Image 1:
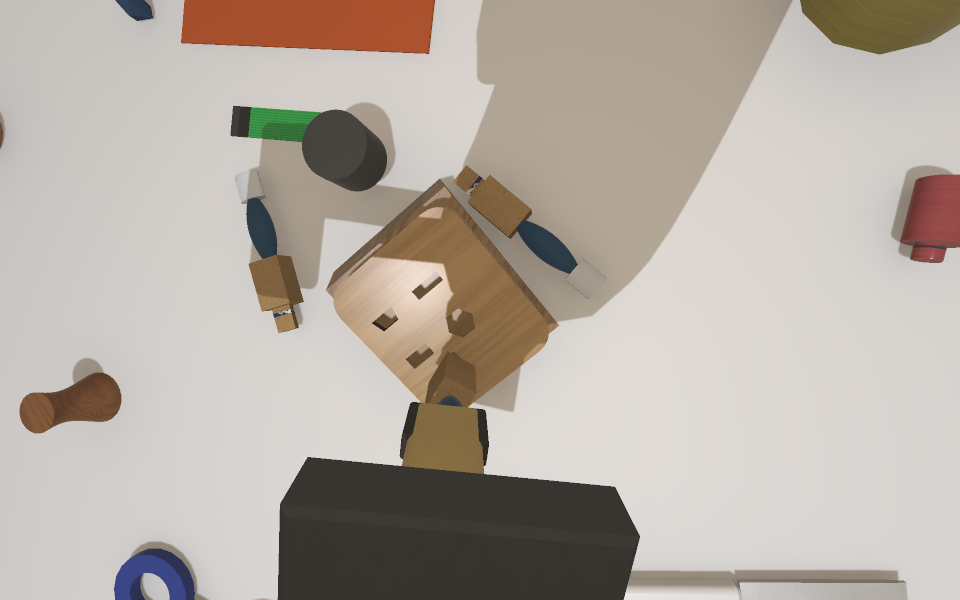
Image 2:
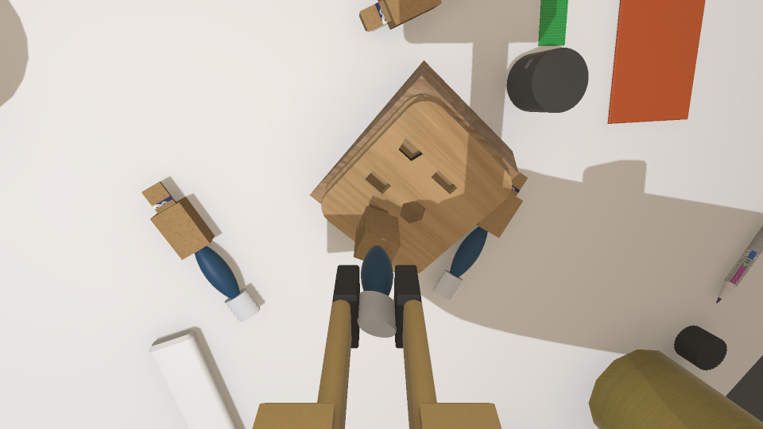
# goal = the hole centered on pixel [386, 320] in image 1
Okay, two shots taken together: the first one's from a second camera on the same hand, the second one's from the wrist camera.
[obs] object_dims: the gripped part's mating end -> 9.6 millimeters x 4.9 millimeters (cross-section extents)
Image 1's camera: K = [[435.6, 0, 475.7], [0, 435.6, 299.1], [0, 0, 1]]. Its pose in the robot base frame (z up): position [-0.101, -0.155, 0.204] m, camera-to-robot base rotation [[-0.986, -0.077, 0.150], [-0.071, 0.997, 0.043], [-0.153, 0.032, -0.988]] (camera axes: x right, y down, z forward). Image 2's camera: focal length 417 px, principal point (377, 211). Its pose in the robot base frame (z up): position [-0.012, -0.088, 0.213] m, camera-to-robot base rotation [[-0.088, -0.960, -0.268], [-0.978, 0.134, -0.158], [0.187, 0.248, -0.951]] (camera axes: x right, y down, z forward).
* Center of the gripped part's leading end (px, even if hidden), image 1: (452, 362)
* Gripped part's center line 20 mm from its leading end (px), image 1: (451, 382)
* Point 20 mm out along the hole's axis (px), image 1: (376, 335)
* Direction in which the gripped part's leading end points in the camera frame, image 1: [-0.02, -0.24, 0.97]
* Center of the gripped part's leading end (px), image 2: (377, 211)
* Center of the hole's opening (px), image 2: (409, 150)
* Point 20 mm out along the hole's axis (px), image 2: (413, 166)
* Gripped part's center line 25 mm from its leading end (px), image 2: (377, 237)
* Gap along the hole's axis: 2 mm
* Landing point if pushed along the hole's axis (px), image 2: (377, 209)
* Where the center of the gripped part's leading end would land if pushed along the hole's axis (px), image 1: (452, 360)
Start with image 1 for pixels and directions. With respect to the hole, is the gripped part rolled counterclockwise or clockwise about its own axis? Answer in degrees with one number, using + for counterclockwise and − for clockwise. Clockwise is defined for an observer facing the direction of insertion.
19.8
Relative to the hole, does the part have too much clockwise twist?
No.
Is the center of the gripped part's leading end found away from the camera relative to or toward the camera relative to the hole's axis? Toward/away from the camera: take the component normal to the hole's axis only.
Away
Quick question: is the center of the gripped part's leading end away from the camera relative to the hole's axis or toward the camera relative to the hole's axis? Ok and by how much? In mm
9 mm away
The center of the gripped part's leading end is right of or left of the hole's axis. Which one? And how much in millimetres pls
32 mm right
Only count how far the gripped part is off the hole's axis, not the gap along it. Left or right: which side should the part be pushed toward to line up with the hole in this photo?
left
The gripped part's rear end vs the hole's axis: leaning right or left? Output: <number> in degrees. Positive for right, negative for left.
0.0
